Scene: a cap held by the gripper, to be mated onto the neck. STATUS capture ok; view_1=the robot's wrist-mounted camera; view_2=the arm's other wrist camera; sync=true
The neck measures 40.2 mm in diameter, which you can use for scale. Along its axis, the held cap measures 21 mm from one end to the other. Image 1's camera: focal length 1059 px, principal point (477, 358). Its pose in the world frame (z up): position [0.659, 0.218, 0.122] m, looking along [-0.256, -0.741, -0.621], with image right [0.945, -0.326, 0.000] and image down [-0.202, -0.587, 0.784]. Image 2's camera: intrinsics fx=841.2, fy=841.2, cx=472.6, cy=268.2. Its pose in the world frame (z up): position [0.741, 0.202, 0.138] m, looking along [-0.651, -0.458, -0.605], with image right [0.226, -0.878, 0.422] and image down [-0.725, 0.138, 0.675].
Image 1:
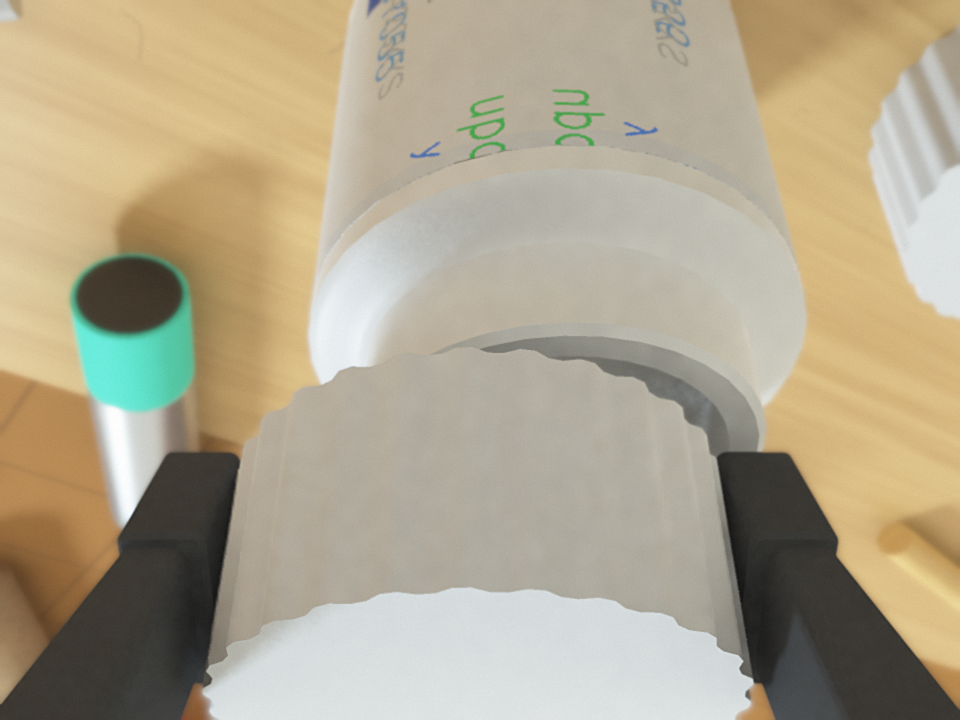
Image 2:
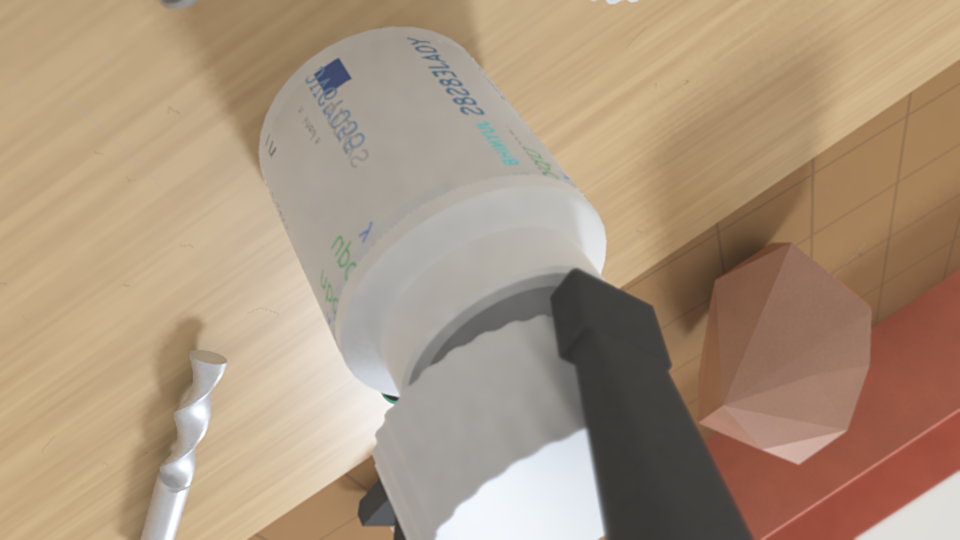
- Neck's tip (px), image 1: (561, 459)
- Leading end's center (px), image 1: (478, 495)
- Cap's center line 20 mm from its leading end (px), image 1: (478, 700)
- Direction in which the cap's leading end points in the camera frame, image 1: [0.00, -0.78, 0.62]
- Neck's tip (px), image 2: (513, 355)
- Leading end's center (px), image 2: (497, 407)
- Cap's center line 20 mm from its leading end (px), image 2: (553, 506)
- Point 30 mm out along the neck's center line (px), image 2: (604, 504)
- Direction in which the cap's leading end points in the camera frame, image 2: [-0.42, -0.67, 0.61]
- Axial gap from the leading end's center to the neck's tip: 4 mm
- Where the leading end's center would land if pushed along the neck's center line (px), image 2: (486, 388)
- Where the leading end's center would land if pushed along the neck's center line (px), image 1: (477, 456)
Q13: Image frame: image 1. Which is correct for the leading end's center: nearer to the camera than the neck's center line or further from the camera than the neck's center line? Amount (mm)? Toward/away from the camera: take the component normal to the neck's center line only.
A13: Nearer, 1 mm
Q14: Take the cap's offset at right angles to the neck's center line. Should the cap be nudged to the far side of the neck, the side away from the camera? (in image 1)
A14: Yes
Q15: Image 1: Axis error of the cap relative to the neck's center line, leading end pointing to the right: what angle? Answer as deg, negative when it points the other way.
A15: 0
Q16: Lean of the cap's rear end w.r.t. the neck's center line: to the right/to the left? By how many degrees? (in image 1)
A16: 0°
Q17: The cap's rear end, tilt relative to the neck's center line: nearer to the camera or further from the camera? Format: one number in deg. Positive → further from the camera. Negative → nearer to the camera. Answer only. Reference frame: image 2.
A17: 0
